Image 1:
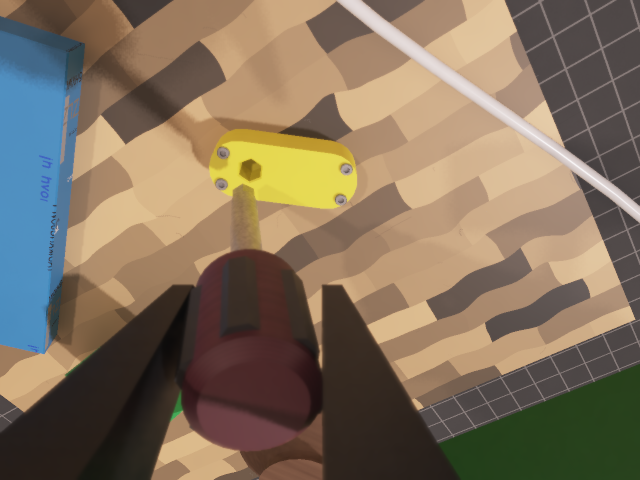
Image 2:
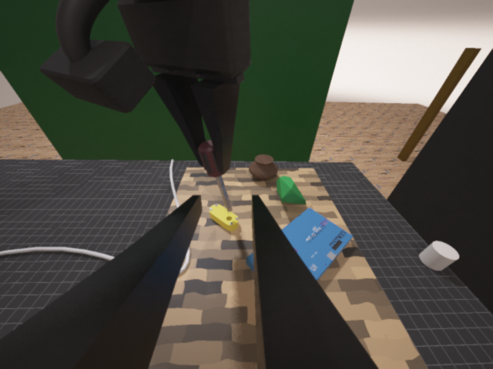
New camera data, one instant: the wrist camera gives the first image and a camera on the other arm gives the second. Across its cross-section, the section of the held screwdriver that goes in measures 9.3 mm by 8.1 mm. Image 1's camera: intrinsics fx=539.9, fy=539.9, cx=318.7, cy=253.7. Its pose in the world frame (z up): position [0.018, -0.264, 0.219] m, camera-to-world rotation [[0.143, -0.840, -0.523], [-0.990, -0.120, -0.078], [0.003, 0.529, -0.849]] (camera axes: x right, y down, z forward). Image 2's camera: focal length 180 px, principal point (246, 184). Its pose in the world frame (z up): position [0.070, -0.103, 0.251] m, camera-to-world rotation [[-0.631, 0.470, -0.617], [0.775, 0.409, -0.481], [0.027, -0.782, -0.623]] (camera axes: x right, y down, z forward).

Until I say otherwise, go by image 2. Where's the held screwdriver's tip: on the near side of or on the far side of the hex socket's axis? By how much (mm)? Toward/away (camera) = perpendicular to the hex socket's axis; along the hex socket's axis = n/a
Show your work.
Image 2: tip at (229, 210), hex socket at (229, 218)
Image 1: tip at (243, 194), hex socket at (249, 170)
Let g be the gap along the axis, d the offset away from image 2's camera, and s the offset to the right in image 2
s ≈ 1.6 mm
In image 2 it looks 13.0 mm out along the axis: 0.65 g + 0.76 d = 13.0
In image 1 it looks 0.0 mm across the axis (right is positive): 0.82 d - 0.58 s = 0.0
Solving: g = 18.7 mm, d = 1.1 mm
Answer: 1.1 mm to the far side
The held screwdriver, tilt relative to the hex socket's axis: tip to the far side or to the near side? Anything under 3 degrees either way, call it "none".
none
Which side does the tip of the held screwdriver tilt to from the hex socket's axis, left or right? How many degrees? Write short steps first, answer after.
Tip at (229, 210)
50 mm back along its center line: (222, 187)
If it were straight, that would be at (228, 186)
The difference has a component of 6.5 px left
At about 0.69 px/mm, that's 6.5 / 0.69 = 9.4 mm
Its tail end leans asin(9.4 / 50) = 11° that way, so its tip points right
Answer: 11 degrees right
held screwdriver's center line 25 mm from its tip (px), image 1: (244, 217)
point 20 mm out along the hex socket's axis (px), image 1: (244, 191)
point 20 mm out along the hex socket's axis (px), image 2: (228, 210)
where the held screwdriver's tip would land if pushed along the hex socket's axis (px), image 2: (230, 217)
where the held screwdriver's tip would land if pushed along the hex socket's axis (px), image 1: (248, 174)
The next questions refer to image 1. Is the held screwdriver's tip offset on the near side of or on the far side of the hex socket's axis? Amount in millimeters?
1.9 mm to the far side
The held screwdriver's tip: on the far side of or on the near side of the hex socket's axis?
far side
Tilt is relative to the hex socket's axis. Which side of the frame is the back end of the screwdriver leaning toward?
Right
